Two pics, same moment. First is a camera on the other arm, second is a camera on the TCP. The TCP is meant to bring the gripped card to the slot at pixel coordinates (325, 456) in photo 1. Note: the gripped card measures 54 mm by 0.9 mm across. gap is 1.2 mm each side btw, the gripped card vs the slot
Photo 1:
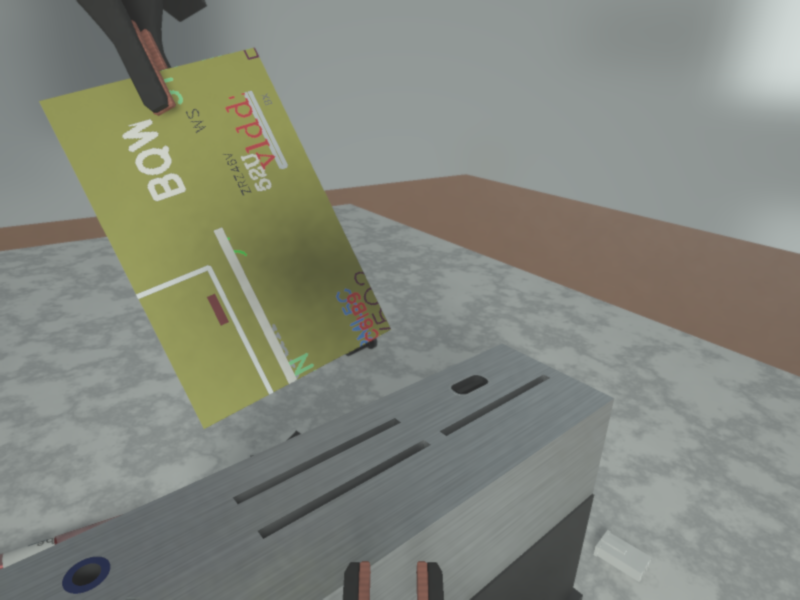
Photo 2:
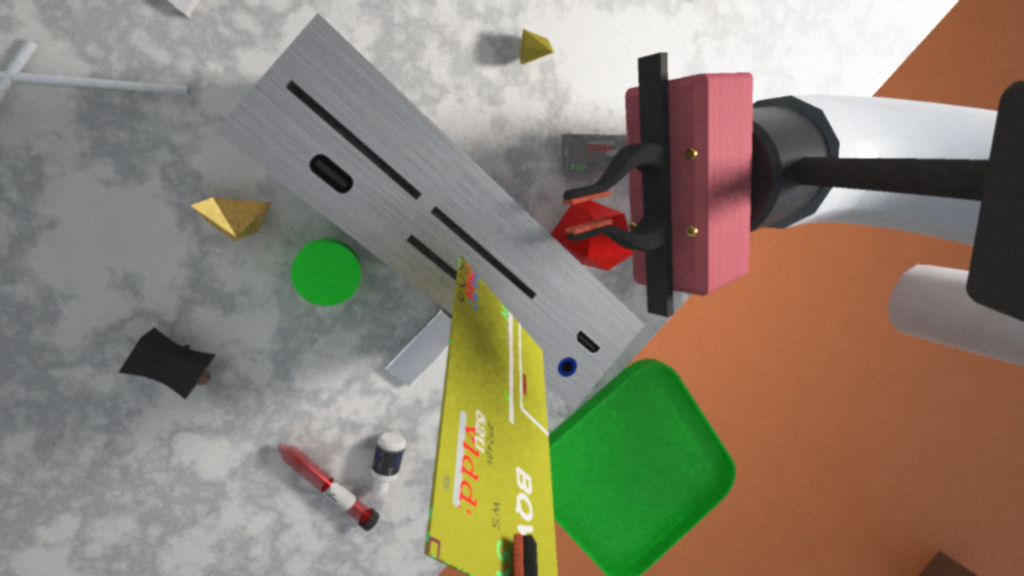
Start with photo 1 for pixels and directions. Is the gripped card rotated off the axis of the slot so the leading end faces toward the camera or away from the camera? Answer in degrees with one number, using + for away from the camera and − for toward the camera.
-25

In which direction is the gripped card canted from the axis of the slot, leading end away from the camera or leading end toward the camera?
Toward

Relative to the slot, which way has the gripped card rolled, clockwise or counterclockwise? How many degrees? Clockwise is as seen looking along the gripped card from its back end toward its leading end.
12 deg clockwise

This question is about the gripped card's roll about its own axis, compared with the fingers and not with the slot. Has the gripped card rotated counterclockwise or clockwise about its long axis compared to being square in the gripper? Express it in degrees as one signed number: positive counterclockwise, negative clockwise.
31

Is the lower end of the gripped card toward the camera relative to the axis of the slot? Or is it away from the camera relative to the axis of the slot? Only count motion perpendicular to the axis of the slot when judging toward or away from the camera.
Toward

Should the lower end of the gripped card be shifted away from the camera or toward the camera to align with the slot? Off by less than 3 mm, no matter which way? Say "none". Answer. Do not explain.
Away

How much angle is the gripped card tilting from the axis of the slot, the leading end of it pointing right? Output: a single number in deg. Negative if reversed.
24

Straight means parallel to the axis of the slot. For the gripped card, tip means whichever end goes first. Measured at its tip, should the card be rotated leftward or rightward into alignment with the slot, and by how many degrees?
Leftward, 24°
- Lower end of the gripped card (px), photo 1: [304, 375]
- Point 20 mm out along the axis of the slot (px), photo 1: [324, 399]
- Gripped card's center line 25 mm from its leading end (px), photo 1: [262, 289]
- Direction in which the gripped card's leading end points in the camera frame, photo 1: [0.43, 0.90, 0.04]
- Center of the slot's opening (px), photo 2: [463, 282]
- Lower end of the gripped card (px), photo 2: [504, 307]
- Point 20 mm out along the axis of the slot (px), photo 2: [475, 293]
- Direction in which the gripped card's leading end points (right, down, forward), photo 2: [-0.01, -0.68, 0.73]
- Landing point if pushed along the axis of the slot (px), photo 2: [482, 287]
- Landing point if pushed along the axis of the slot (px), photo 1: [308, 472]

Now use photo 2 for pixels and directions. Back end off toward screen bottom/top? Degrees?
Toward screen bottom, 30°
